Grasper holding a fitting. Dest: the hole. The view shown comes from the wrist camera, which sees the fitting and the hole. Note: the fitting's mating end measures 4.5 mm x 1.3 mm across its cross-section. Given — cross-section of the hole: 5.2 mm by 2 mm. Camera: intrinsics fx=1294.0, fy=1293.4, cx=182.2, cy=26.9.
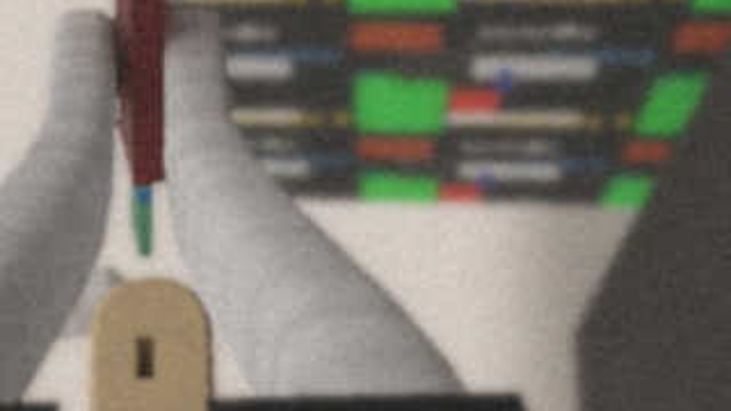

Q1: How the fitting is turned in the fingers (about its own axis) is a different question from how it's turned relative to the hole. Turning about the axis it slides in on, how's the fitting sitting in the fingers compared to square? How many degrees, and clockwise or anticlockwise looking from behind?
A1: 11.5 degrees anticlockwise
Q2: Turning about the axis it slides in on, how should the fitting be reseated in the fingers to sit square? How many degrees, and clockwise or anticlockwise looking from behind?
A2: 11.5 degrees clockwise
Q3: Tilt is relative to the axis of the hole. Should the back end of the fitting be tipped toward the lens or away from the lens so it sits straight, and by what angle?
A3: Toward the lens, 8.3°
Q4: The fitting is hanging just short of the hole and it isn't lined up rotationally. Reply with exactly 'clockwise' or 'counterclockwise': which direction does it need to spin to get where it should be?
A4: clockwise
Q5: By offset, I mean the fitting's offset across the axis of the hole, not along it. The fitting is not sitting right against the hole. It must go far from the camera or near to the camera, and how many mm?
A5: Near to the camera, by 1.5 mm.
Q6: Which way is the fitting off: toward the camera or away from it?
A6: Away from the camera, 1.5 mm.
